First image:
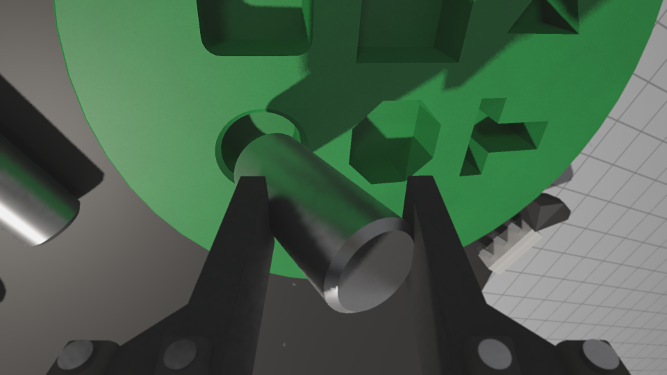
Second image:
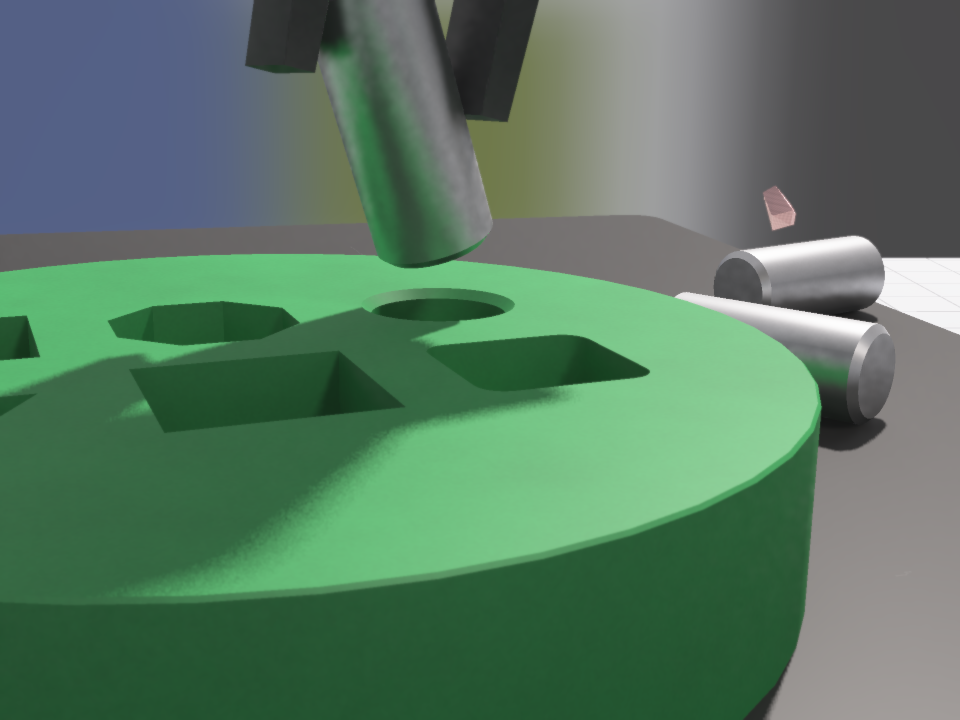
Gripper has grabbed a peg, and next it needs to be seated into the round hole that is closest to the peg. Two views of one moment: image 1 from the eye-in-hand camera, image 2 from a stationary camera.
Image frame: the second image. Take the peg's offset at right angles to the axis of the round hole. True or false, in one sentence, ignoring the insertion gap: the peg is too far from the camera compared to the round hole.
False, it is not too far from the camera.
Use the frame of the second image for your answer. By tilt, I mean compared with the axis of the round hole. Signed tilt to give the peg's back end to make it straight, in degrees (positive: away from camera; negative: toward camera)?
+11°
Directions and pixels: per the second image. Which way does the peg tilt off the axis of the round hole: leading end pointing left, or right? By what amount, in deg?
right, 15°
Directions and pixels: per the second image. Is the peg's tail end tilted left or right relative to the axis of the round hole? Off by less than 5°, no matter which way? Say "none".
left
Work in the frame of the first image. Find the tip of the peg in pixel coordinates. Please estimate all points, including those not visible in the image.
(269, 167)
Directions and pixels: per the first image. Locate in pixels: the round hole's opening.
(263, 152)
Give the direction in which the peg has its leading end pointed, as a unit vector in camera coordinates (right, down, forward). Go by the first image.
[-0.53, -0.43, 0.73]
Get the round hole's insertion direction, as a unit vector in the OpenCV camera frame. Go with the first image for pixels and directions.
[-0.24, -0.56, 0.79]
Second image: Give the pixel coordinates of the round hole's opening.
(438, 303)
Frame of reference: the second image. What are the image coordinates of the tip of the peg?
(437, 246)
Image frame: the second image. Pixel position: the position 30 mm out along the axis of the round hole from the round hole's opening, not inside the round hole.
(438, 162)
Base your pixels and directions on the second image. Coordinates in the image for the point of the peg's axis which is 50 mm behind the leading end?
(370, 12)
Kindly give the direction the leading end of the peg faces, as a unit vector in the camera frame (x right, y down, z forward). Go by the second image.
[0.24, 0.87, 0.44]
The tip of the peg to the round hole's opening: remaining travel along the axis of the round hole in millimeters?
12.7 mm
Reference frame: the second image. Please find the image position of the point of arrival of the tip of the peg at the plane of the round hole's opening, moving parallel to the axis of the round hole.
(437, 305)
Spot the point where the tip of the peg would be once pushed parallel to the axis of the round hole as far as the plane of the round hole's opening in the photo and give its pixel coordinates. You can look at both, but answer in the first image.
(265, 149)
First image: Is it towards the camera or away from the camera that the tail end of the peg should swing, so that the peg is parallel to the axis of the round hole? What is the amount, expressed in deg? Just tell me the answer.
away, 3°
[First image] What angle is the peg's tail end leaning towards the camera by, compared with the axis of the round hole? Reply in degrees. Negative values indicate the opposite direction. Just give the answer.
3
